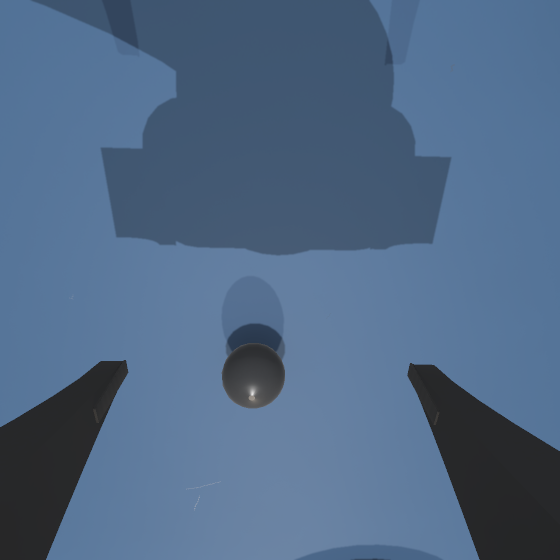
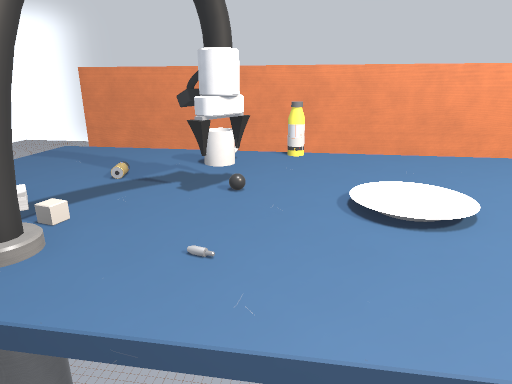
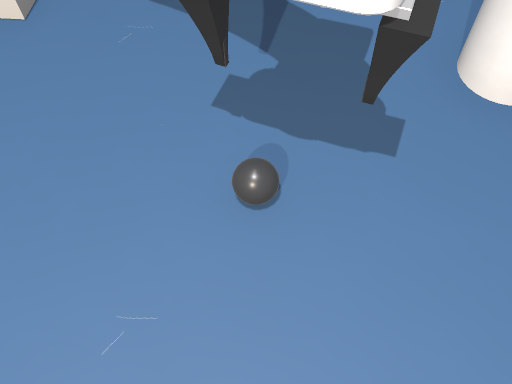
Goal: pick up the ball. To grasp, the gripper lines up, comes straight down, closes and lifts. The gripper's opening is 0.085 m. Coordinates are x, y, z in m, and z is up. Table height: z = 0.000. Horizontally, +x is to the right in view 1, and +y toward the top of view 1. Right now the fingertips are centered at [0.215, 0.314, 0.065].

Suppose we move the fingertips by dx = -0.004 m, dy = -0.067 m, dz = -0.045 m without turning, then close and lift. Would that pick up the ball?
No.
